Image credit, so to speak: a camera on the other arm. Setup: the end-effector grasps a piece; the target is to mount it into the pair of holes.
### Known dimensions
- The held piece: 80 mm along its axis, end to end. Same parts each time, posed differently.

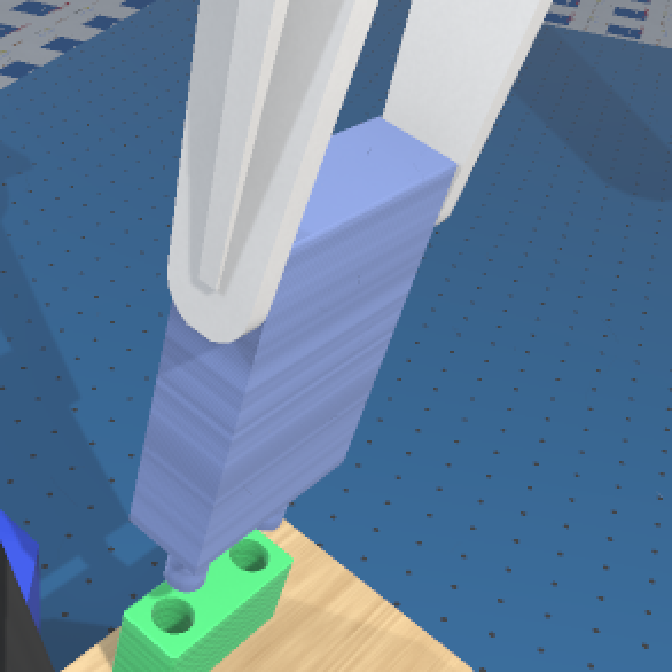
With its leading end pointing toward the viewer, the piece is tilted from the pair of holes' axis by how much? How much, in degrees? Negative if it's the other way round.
0
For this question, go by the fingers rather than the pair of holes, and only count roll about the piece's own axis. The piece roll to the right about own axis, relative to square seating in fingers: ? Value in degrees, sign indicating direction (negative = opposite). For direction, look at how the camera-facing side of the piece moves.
0
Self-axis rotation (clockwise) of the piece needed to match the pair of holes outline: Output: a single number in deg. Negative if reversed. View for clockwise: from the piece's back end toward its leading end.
0
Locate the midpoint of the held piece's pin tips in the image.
(224, 546)
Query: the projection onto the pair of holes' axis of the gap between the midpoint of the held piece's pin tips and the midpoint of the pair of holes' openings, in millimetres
12 mm

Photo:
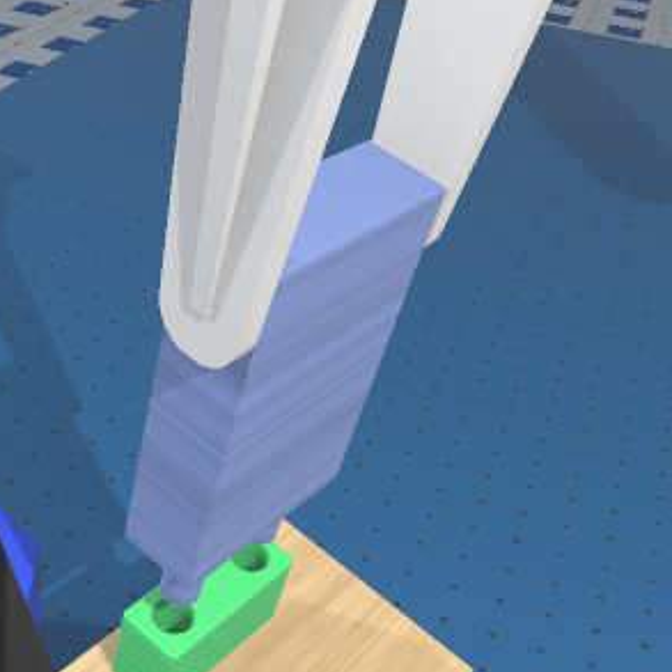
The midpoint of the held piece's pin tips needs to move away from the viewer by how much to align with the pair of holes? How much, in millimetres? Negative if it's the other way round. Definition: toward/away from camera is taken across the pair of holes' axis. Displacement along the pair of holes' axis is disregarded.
0
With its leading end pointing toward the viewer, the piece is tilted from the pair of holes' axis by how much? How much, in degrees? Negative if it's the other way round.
0
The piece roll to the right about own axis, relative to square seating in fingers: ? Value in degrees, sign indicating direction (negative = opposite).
0
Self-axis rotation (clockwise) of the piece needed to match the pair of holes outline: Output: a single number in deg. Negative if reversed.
0
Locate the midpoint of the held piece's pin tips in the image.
(219, 560)
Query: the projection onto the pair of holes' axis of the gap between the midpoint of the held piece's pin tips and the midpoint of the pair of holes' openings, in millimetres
8 mm

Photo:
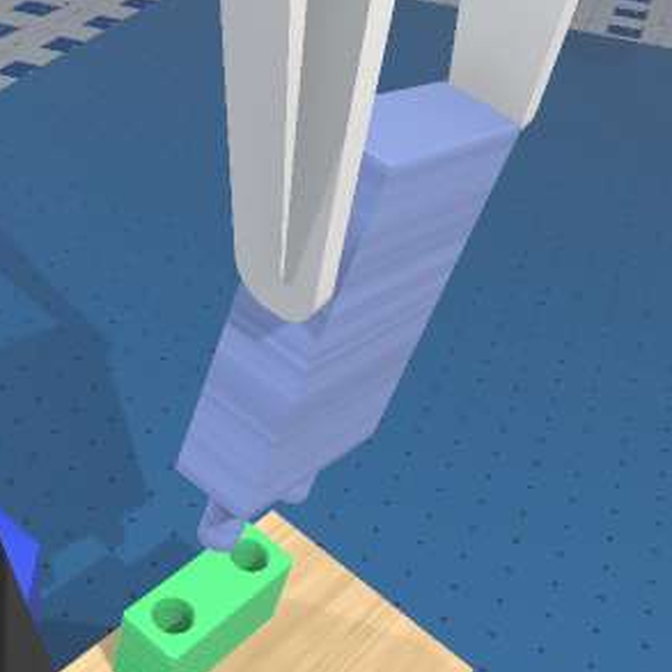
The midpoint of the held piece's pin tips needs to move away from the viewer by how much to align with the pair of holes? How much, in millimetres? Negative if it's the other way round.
-4
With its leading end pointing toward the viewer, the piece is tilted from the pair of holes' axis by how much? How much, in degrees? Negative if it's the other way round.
7
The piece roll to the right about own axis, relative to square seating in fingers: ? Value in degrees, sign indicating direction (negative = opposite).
0
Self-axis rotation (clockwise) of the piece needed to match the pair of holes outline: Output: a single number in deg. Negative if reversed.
1
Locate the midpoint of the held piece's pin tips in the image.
(253, 514)
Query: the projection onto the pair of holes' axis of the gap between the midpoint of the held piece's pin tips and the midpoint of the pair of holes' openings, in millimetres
18 mm

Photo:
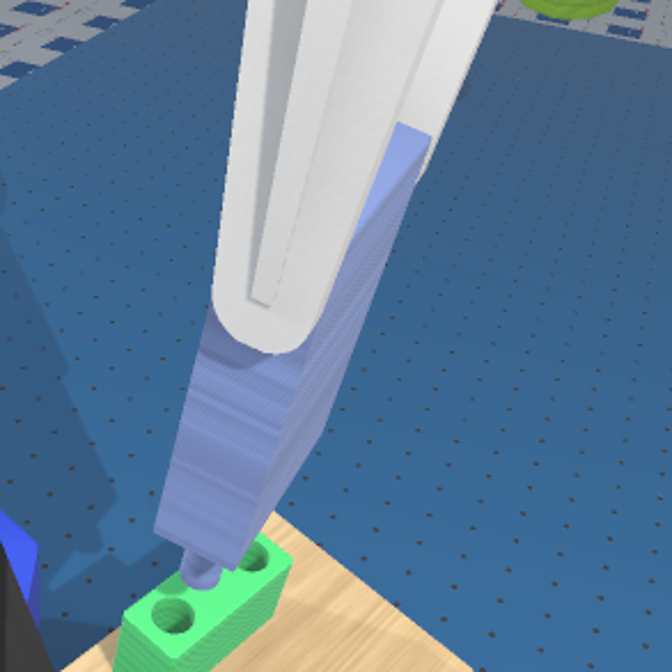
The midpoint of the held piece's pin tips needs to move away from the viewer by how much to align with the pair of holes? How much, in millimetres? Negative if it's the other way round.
-3
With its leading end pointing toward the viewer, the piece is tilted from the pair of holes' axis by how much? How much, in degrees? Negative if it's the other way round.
2
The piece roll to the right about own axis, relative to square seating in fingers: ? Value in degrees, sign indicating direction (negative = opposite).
0
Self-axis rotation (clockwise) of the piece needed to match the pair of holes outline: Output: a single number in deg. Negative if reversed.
16
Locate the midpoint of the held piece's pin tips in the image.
(224, 538)
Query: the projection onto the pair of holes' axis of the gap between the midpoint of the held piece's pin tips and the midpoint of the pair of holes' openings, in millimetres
11 mm

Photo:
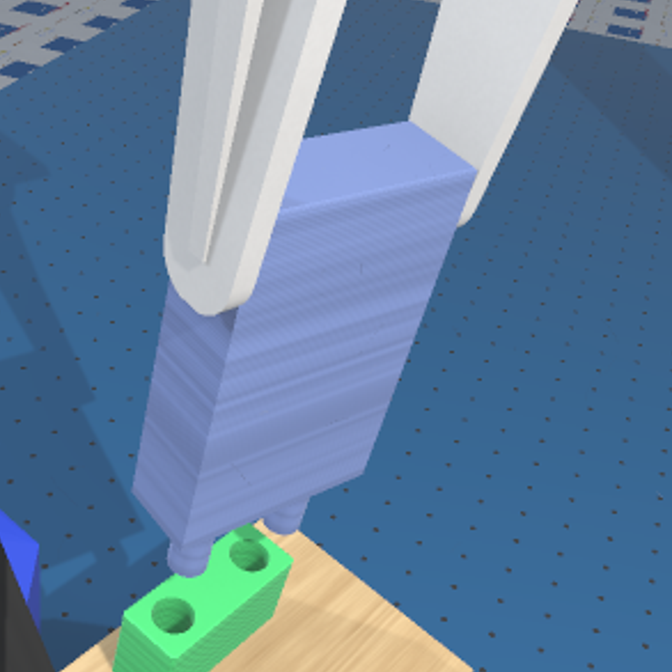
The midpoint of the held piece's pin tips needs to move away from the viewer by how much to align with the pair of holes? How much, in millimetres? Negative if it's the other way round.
-2
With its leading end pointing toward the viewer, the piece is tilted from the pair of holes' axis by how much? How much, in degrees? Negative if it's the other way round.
2
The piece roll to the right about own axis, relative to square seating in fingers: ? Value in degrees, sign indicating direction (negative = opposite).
-4
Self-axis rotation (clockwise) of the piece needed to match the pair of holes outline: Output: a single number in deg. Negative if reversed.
-12
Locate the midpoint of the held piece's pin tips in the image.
(235, 542)
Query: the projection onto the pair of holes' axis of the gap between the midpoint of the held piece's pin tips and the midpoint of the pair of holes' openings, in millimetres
12 mm

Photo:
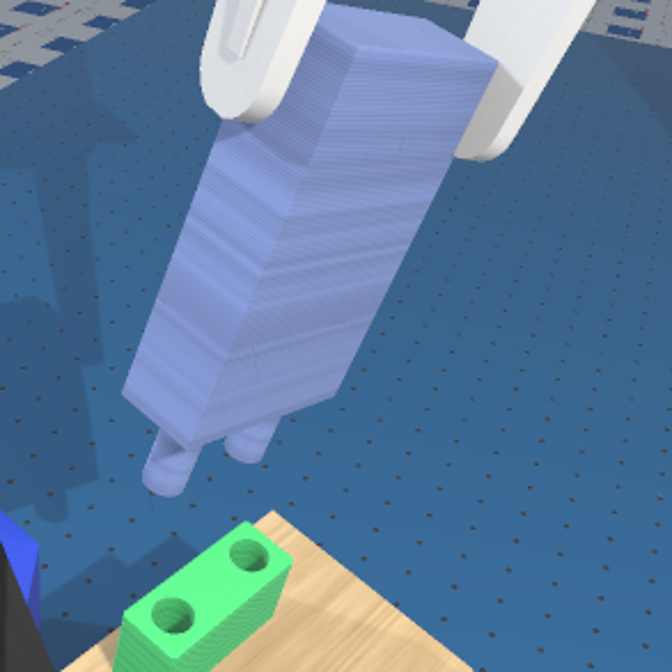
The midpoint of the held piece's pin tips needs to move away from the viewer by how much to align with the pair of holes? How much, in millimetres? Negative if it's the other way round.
-3
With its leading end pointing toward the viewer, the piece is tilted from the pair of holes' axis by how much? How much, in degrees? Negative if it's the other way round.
12
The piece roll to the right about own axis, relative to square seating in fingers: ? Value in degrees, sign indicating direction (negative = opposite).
16
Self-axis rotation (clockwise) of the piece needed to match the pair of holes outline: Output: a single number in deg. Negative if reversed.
-3
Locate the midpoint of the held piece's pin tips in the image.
(203, 467)
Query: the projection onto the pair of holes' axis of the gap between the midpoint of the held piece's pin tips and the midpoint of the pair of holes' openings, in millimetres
28 mm
